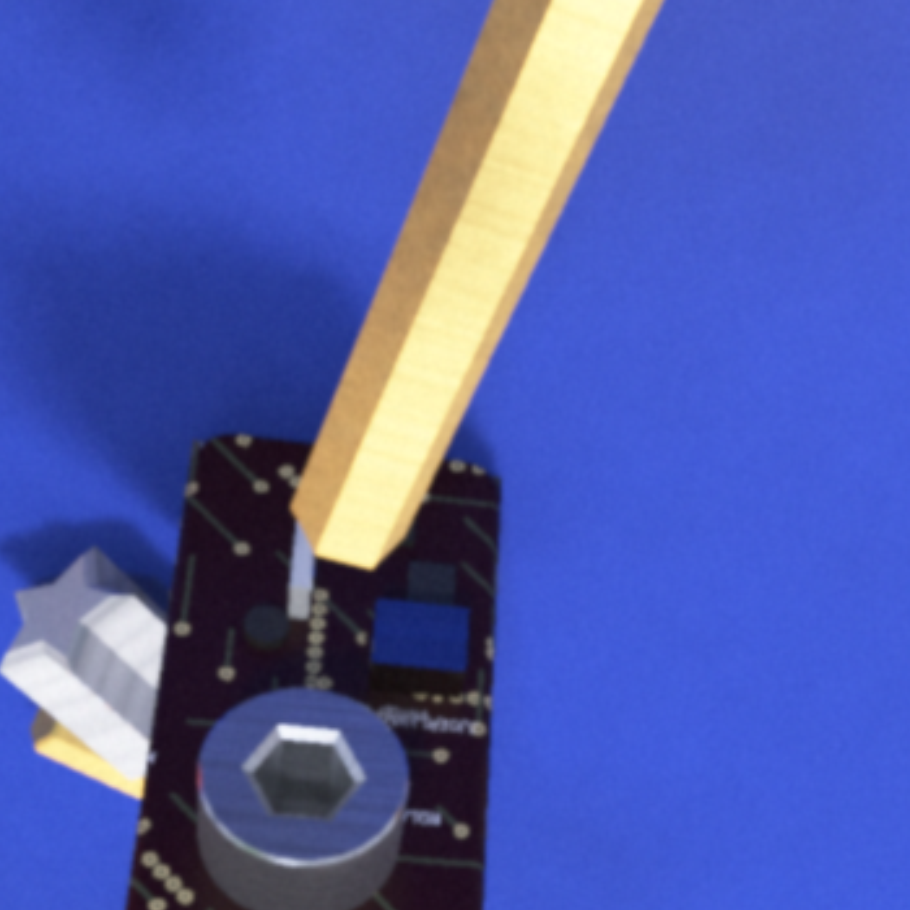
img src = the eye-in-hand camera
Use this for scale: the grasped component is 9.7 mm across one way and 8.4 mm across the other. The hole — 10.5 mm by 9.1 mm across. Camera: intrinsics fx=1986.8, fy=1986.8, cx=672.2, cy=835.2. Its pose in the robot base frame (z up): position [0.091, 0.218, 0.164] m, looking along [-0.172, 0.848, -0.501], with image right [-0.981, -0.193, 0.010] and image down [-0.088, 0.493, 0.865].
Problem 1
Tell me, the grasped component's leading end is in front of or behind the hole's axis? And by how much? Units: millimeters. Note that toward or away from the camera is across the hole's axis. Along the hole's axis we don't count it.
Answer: 2.1 mm in front
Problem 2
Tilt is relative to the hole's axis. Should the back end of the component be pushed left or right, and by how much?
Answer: Left, 12°
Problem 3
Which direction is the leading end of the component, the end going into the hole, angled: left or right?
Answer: left
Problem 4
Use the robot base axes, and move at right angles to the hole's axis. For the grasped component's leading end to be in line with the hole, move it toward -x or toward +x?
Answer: +x
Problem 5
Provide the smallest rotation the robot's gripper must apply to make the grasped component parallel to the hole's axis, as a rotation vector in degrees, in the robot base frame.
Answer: [-1, 0, 12]
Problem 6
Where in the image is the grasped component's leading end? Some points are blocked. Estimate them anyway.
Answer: (346, 525)
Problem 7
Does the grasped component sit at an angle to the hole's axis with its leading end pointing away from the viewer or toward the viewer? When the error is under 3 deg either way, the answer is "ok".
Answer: ok
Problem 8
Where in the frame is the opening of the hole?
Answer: (304, 772)
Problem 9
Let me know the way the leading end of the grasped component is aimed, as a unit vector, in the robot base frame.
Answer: [0.21, 0.98, 0.01]
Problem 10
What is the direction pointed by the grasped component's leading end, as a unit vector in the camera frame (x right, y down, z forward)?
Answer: [-0.39, 0.47, 0.79]
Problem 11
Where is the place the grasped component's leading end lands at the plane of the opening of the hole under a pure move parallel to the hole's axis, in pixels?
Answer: (323, 791)
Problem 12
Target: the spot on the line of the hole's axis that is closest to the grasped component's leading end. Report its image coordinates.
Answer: (322, 503)
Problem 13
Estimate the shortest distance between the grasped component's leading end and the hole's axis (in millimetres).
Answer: 2.9
